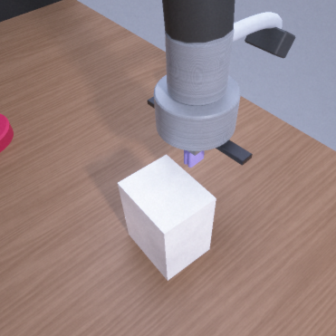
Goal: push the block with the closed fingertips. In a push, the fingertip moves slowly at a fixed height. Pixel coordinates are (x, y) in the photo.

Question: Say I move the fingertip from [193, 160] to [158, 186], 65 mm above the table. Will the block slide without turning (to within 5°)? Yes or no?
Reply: No
